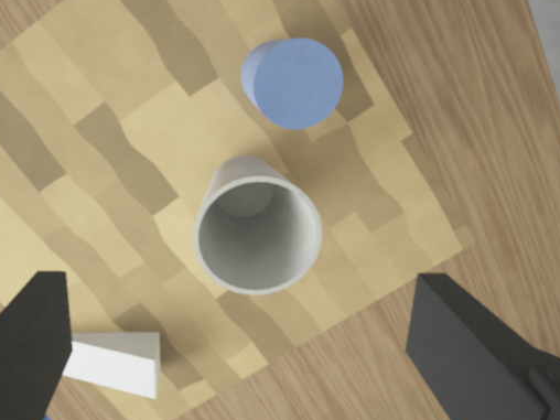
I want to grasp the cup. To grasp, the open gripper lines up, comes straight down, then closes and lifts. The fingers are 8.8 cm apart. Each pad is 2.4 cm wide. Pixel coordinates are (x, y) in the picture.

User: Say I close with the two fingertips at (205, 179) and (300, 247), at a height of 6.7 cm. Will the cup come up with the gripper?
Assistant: Yes.
